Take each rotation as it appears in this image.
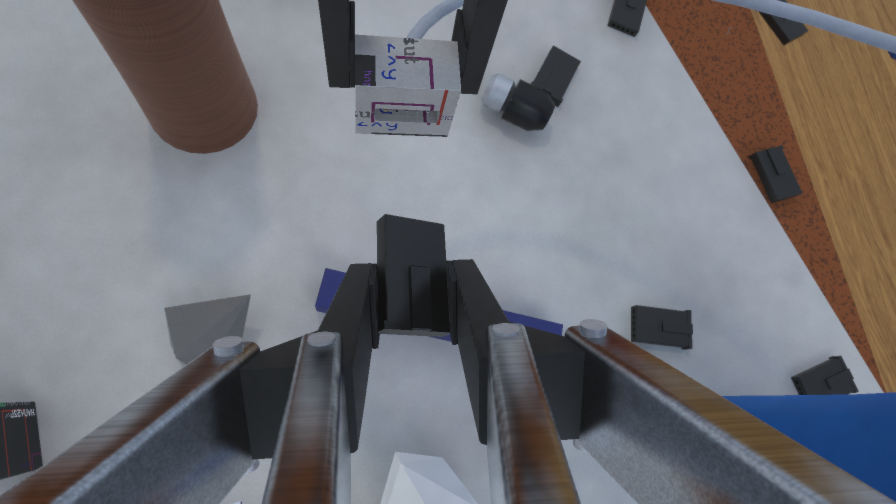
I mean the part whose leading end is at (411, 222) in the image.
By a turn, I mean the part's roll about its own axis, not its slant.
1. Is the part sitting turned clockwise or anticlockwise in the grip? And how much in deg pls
28° clockwise

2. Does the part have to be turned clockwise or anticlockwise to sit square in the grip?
anticlockwise
